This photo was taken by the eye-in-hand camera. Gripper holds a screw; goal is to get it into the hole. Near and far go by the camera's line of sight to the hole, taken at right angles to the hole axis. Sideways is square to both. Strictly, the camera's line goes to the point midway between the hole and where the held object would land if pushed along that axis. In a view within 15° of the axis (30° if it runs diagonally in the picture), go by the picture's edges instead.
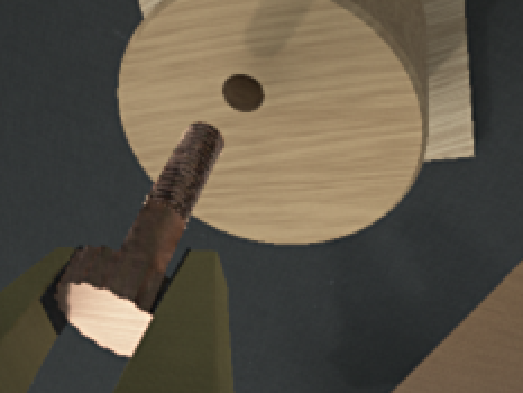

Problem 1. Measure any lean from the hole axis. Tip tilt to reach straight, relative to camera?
5° away from the camera.

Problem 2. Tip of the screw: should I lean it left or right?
Left.

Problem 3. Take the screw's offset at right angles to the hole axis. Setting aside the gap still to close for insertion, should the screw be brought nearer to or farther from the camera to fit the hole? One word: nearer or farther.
nearer

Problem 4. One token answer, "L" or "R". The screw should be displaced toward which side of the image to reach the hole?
R

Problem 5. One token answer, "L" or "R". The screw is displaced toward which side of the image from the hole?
L
